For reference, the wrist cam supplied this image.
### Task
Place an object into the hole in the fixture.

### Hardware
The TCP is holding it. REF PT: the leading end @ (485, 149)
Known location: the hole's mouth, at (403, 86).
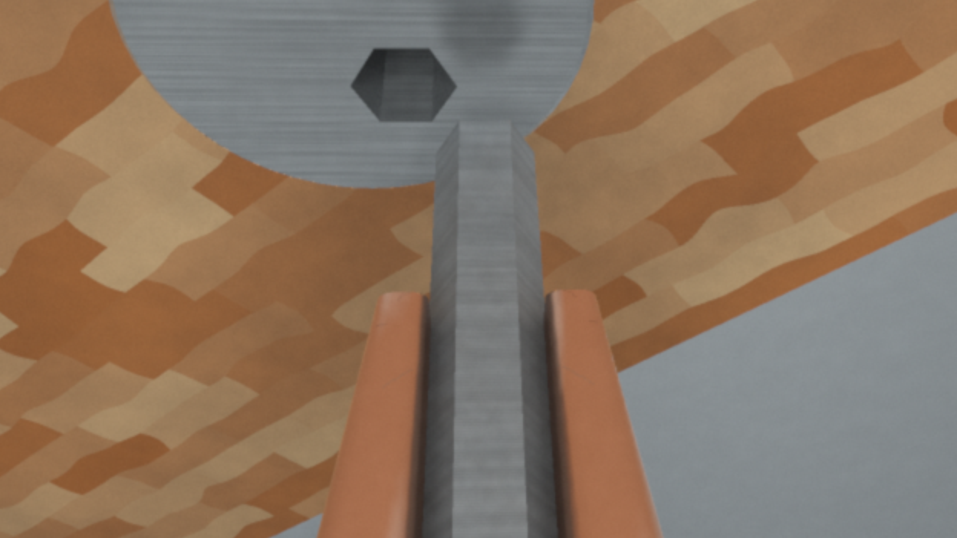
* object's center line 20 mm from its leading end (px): (486, 273)
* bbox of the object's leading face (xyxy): [444, 120, 526, 177]
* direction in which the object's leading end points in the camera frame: [-0.03, -0.72, 0.70]
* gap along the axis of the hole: 11.8 mm
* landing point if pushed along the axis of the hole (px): (483, 90)

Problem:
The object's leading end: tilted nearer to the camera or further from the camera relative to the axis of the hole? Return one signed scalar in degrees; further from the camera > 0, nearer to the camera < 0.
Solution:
0

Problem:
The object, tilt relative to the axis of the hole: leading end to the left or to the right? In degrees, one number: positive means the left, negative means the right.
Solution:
-1

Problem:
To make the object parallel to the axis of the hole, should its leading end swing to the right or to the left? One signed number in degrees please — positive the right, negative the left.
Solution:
-1

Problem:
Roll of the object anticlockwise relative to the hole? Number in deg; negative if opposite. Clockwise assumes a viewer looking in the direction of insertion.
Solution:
2

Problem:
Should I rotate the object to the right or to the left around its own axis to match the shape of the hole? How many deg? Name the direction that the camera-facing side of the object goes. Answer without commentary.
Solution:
2° right

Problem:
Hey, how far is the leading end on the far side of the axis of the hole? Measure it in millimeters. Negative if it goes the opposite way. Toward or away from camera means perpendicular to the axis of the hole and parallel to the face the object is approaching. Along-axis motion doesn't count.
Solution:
0.3

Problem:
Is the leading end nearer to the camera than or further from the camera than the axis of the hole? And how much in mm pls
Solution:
0.3 mm further
